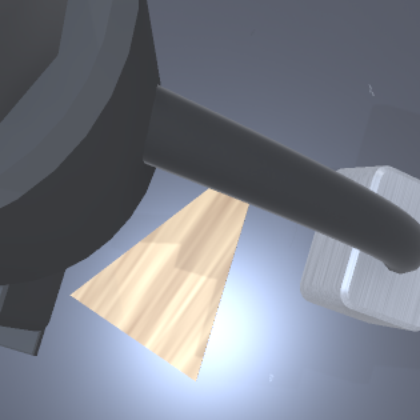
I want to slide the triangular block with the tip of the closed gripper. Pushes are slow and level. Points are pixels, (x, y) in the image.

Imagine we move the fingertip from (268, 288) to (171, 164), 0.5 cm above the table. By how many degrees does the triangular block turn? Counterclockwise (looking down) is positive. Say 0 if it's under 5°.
41
